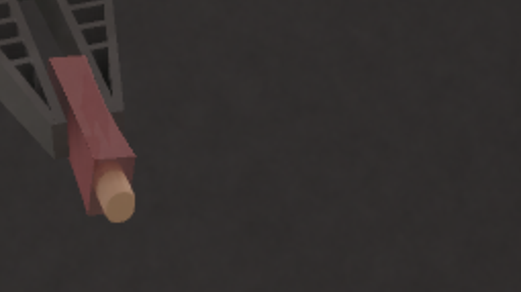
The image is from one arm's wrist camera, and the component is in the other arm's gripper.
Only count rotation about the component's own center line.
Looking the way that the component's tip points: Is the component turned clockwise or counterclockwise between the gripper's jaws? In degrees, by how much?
8 degrees counterclockwise

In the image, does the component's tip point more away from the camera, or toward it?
toward
